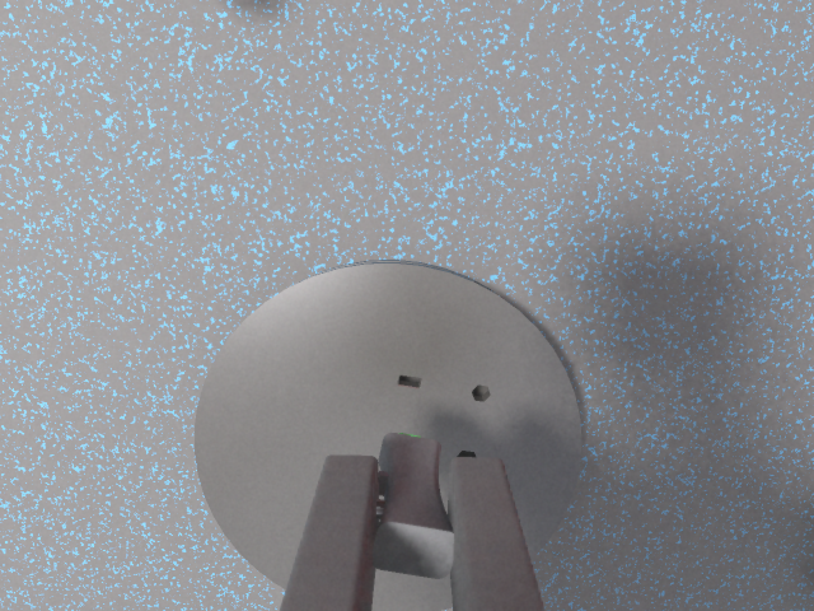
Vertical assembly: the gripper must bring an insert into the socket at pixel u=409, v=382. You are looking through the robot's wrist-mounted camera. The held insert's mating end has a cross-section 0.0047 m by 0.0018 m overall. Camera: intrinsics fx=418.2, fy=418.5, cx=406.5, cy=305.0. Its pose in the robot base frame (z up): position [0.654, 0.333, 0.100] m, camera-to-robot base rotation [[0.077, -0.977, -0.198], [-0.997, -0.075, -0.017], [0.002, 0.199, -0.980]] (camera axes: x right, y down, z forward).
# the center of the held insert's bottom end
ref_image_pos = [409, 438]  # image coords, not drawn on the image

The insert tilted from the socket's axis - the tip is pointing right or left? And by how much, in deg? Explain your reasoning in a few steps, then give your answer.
Tip at [409, 438]
20 mm back along its center line: [412, 508]
If it were straight, that would be at [410, 504]
The difference has a component of 2.3 px right
At about 6.53 px/mm, that's 2.3 / 6.53 = 0.4 mm
Its tail end leans asin(0.4 / 20) = 1° that way, so its tip points left
=> Left, 1°
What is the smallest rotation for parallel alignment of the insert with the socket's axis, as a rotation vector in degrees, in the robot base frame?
[-1, 2, 0]
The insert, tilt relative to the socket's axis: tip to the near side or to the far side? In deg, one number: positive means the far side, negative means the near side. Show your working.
If it were straight, the insert would be seen about 29° from end-on
It's seen about 31° from end-on
Its tail end leans 31 - 29 = 2° to the far side, so its tip points to the near side
=> -2
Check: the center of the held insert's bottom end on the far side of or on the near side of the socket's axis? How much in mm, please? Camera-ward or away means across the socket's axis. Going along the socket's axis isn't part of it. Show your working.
Tip at [409, 438], socket at [409, 382]
Gap along the axis ≈ 14.8 mm
Pushed straight in, it lands at [408, 405]
Its miss has a component of 23.9 px to the far side
Scale that way ≈ 4.03 px/mm
Offset = 23.9 / 4.03 = 5.9 mm
=> Far side, 5.9 mm
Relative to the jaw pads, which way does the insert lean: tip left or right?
Left
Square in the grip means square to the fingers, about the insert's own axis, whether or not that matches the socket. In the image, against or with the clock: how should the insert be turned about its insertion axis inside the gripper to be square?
against the clock
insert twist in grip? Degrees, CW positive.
+12°
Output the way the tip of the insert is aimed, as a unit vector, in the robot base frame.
[0.03, 0.02, -1.00]
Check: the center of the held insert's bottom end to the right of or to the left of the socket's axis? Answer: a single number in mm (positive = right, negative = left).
-0.4
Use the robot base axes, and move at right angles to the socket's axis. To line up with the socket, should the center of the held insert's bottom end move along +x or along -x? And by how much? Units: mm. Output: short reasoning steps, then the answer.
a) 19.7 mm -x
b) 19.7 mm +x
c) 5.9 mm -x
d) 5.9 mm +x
Move right ≈ 0.4 mm, along [0.10, -1.00, 0.00]
Move to the far side ≈ -5.9 mm, along [-1.00, -0.10, 0.00]
x: 0.4 × 0.1 + -5.9 × -1.0 = 5.9 mm
=> d
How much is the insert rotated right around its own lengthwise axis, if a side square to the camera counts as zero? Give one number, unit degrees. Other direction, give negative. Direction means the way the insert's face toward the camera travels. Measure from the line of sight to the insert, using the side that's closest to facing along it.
15
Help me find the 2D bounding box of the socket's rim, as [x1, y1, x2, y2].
[398, 375, 421, 388]
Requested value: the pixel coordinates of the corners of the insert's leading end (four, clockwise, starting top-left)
[398, 432], [421, 436], [419, 444], [396, 440]
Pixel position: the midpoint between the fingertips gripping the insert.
[413, 495]
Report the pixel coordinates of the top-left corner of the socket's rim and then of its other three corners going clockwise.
[399, 375], [421, 379], [420, 388], [398, 384]
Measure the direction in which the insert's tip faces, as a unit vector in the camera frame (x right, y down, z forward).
[-0.02, -0.23, 0.97]
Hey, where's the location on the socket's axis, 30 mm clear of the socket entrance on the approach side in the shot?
[411, 452]
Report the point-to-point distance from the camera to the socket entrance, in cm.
9.9 cm
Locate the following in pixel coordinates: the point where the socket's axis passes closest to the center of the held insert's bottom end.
[410, 410]
